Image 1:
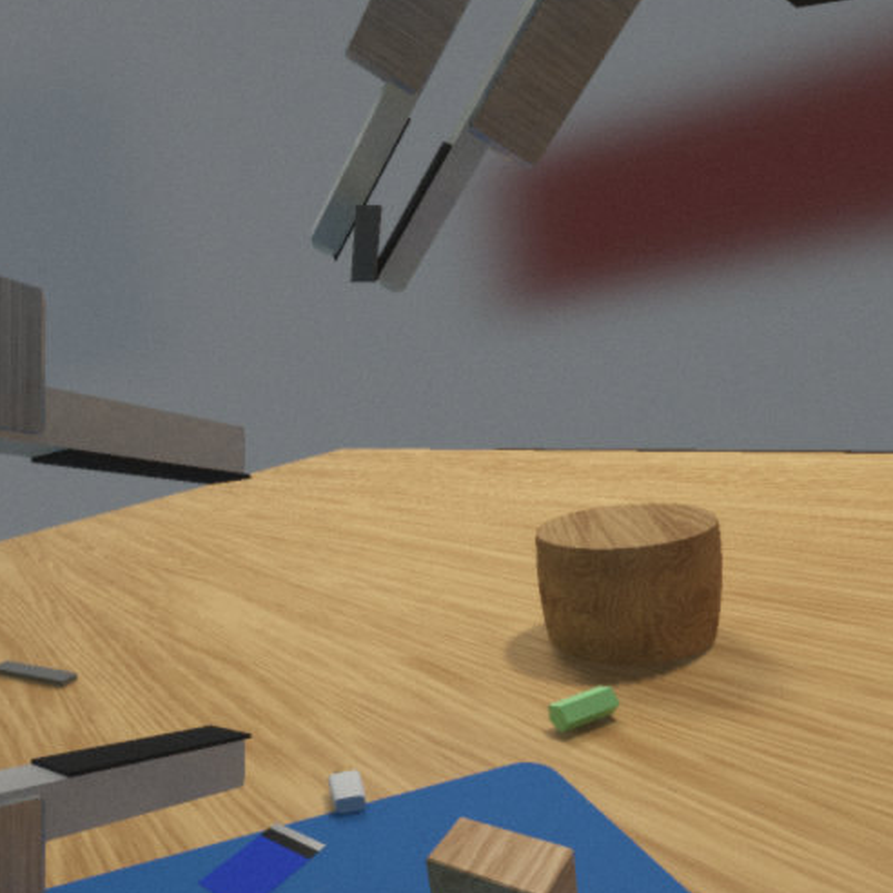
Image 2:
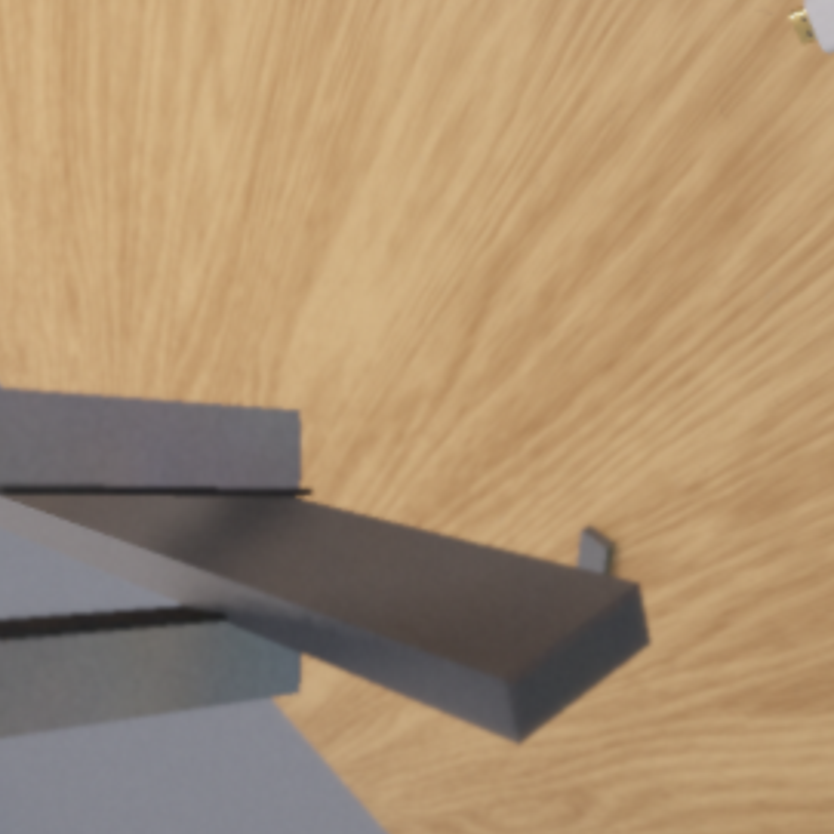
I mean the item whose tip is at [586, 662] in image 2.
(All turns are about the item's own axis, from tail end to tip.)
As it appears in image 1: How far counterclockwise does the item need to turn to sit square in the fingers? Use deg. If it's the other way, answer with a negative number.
-25
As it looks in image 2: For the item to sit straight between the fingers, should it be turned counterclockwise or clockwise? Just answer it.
clockwise
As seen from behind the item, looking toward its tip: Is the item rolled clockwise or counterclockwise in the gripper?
clockwise
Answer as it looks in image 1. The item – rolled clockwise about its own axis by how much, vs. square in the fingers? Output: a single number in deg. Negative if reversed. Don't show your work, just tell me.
-25
